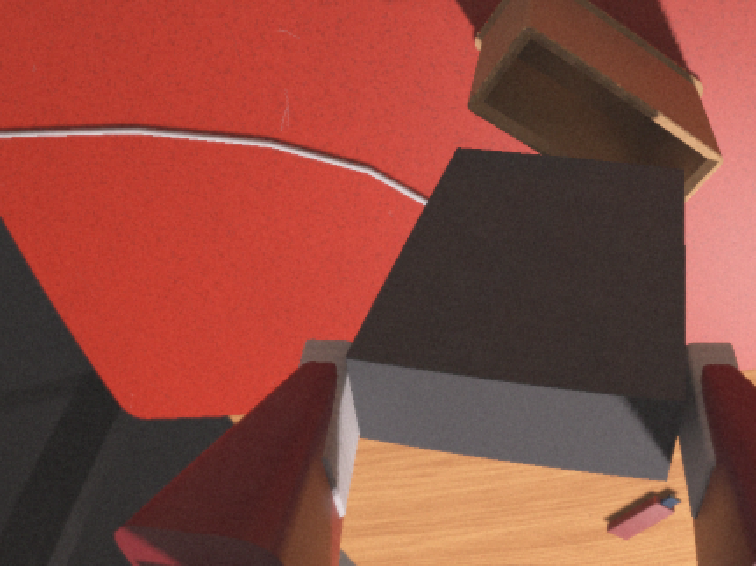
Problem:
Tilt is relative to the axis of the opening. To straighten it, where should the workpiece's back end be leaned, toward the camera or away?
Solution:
It should be leaned away from the camera.

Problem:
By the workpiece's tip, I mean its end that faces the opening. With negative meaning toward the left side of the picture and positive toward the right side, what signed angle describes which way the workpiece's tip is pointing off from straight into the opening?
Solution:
+7°

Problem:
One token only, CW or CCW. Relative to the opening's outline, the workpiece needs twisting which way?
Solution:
CW

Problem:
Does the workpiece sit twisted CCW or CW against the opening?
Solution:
It sits twisted 34° CCW.

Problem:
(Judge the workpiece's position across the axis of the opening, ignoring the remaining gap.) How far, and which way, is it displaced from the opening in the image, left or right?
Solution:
8.9 mm left

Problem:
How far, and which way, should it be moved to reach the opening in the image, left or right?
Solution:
8.9 mm right

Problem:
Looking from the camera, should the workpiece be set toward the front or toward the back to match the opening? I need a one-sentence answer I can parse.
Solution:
It should be set toward the front.
